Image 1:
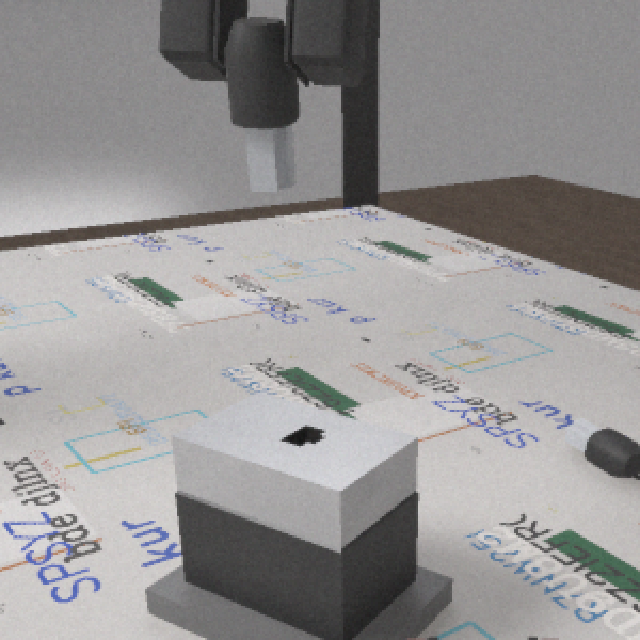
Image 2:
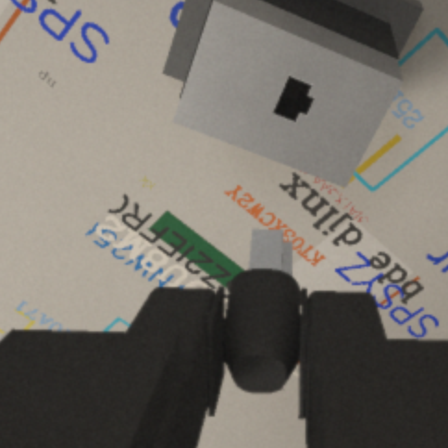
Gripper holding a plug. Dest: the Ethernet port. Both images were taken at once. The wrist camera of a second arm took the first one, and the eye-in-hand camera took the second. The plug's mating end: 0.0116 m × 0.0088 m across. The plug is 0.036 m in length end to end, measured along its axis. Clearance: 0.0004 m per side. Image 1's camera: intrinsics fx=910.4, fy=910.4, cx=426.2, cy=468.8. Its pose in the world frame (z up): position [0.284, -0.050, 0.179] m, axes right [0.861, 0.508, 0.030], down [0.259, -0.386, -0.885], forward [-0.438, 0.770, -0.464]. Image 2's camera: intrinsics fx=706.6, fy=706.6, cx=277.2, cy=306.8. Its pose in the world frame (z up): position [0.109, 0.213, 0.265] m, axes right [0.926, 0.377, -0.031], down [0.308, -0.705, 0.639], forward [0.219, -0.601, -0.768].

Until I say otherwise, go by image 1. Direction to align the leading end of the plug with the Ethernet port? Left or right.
right
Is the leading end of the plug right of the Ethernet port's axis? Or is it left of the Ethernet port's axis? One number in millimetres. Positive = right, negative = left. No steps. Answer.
-5.6
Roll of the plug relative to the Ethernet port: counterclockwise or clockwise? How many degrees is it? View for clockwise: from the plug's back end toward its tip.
counterclockwise, 22 deg
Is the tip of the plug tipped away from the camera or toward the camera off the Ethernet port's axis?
away
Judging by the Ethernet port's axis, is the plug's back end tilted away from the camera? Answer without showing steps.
no
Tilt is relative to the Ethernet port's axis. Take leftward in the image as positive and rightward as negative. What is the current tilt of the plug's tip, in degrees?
-2°
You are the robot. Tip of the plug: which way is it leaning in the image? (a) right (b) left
a
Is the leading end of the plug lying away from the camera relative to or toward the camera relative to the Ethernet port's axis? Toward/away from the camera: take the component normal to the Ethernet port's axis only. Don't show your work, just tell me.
toward
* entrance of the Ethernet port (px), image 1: (303, 435)
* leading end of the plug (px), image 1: (271, 186)
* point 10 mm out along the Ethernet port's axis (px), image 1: (302, 402)
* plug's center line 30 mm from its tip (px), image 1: (260, 50)
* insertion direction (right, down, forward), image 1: [-0.03, 0.89, 0.46]
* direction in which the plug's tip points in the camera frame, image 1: [-0.01, 0.84, 0.54]
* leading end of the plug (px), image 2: (267, 249)
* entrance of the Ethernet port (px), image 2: (292, 99)
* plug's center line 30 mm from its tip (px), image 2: (261, 350)
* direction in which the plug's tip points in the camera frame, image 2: [0.03, -0.71, 0.70]
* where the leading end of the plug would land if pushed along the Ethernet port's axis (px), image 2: (277, 115)
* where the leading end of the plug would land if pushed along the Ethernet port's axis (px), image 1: (283, 442)
